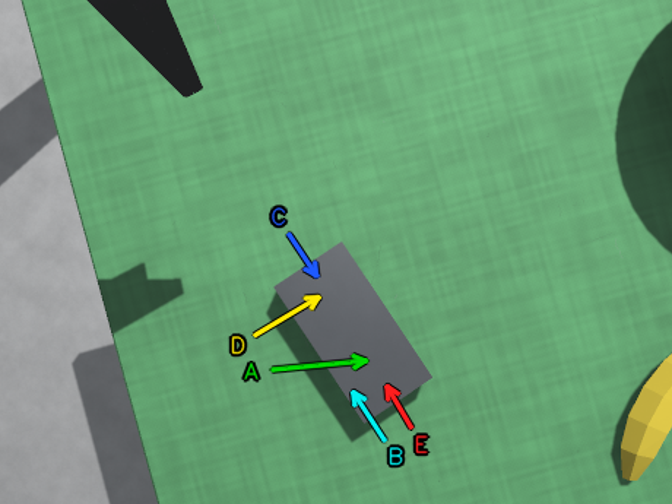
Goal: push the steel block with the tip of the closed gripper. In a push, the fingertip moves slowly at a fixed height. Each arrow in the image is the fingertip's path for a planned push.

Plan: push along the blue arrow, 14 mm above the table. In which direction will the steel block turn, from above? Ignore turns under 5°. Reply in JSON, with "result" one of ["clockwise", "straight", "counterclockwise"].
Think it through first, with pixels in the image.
The push goes from (289, 234) to (316, 275).
In the image, it goes mostly down.
The center of mass is at (352, 329).
The push's line passes through the center of mass.
Pushing down, through the center of mass, slides it with almost no turn.
Answer: {"result": "straight"}
